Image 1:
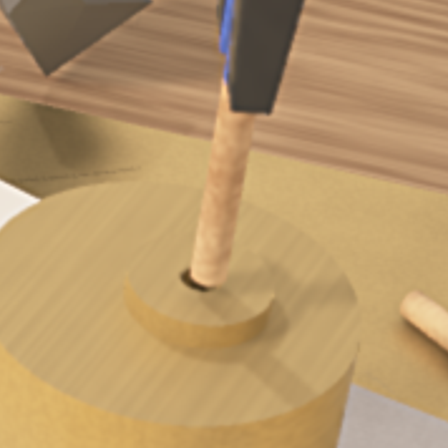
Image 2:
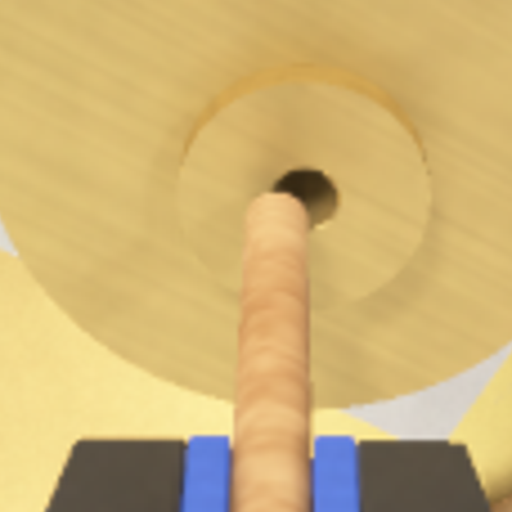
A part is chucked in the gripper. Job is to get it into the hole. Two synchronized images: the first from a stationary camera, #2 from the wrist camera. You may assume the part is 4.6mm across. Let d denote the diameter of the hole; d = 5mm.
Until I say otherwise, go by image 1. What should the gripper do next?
Move the part 0.0009 m left and 0.0020 m to the far side. Then slide it straight in.
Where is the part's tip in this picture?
(208, 274)
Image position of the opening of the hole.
(200, 278)
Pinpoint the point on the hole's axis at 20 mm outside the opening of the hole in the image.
(222, 153)
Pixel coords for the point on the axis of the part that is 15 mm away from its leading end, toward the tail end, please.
(225, 180)
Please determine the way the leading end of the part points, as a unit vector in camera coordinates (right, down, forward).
[-0.05, 0.81, 0.58]
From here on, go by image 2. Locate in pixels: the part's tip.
(276, 220)
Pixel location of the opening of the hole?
(304, 200)
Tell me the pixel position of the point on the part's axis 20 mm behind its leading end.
(273, 360)
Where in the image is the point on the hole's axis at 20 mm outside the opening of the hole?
(307, 334)
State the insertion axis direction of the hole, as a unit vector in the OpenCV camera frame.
[-0.06, -0.48, 0.88]
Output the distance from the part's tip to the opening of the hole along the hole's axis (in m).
0.0023 m
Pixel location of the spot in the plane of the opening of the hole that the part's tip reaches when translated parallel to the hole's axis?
(276, 206)
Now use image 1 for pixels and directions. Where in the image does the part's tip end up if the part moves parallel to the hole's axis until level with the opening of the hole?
(206, 288)
